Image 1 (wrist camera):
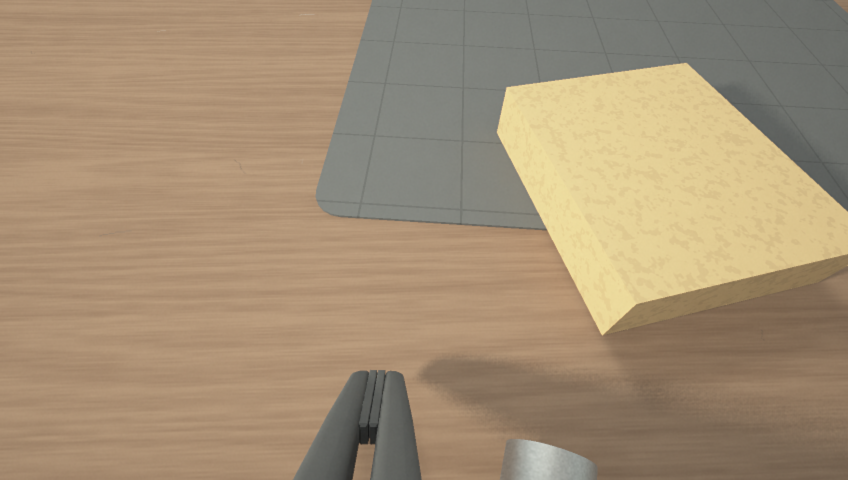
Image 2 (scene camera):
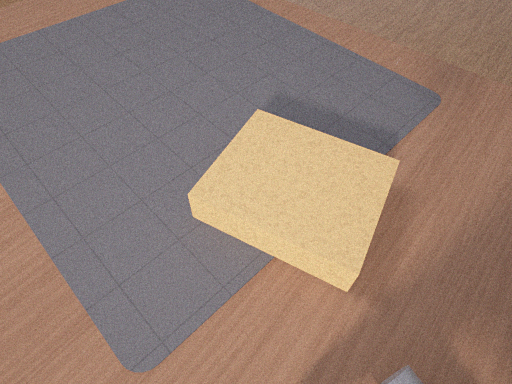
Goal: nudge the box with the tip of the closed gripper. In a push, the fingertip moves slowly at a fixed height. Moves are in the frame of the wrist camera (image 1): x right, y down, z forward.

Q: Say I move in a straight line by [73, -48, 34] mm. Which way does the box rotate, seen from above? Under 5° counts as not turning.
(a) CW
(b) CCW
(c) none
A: c
